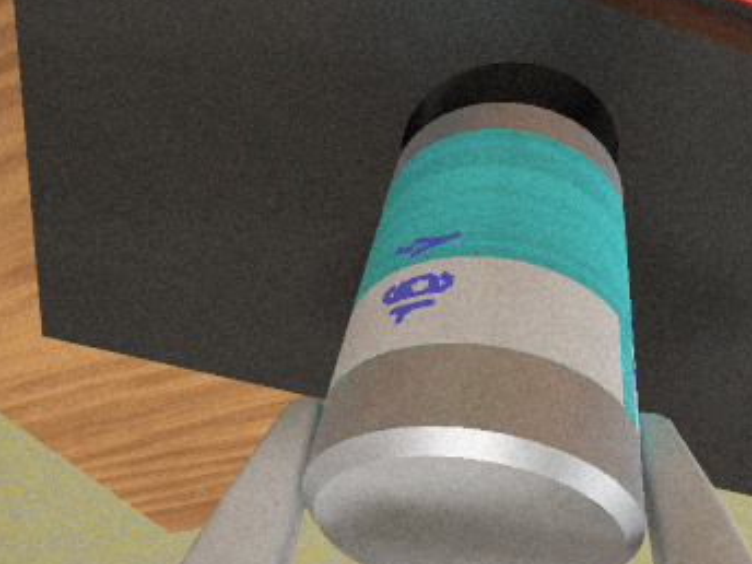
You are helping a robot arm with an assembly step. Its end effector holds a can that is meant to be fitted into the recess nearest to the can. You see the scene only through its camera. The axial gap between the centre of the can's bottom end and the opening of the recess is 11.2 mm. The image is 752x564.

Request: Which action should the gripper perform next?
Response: Swing the can's tail end 5° right, pivoting on its leading end. Move the can 1 mm right and 1 mm farther from the camera. Then slide it straight in.

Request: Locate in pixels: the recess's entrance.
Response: (508, 159)

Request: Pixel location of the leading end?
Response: (506, 192)

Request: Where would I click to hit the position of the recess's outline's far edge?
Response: (510, 239)

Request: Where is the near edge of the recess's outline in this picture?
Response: (505, 62)

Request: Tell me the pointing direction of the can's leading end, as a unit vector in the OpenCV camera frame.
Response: [0.13, -0.68, 0.72]

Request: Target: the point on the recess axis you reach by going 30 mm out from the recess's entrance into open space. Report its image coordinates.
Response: (512, 271)

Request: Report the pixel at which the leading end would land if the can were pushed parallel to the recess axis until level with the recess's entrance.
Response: (505, 155)

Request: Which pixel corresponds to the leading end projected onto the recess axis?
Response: (509, 196)

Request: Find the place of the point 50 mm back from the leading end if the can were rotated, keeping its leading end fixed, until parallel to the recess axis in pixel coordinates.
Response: (513, 442)
